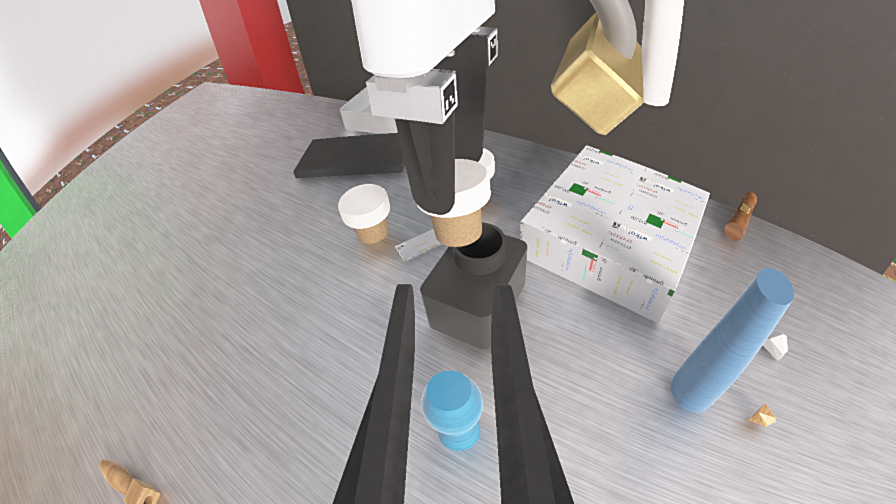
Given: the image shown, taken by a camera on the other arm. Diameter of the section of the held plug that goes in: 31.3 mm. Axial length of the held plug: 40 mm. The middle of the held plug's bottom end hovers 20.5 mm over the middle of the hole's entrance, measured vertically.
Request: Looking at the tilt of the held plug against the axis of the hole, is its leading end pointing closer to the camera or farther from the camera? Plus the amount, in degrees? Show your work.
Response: Leading end at (458, 232)
20 mm back along its center line: (454, 205)
If it were straight, that would be at (455, 208)
The difference has a component of 3.3 px farther from the camera
At about 1.11 px/mm, that's 3.3 / 1.11 = 3.0 mm
Its top leans asin(3.0 / 20) = 9° that way, so its leading end points closer to the camera
Answer: 9° closer
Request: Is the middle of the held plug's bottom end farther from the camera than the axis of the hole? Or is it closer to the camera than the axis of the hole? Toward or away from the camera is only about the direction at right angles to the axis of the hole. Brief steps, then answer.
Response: Leading end at (458, 232), hole at (479, 241)
Gap along the axis ≈ 20.5 mm
Pushed straight in, it lands at (461, 254)
Its miss has a component of 11.6 px closer to the camera
Scale that way ≈ 1.09 px/mm
Offset = 11.6 / 1.09 = 10.6 mm
Answer: closer
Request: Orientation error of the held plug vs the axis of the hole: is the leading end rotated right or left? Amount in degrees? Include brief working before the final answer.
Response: Leading end at (458, 232)
20 mm back along its center line: (454, 205)
If it were straight, that would be at (455, 208)
The difference has a component of 1.0 px left
At about 1.69 px/mm, that's 1.0 / 1.69 = 0.6 mm
Its top leans asin(0.6 / 20) = 2° that way, so its leading end points right
Answer: 2° right
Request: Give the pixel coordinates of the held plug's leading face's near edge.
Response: (459, 246)
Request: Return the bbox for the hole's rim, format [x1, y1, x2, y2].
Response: [455, 224, 502, 258]
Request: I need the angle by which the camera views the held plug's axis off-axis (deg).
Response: 54
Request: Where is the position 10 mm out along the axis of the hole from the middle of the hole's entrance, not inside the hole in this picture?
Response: (478, 230)
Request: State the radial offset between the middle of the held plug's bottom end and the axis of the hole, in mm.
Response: 16.4
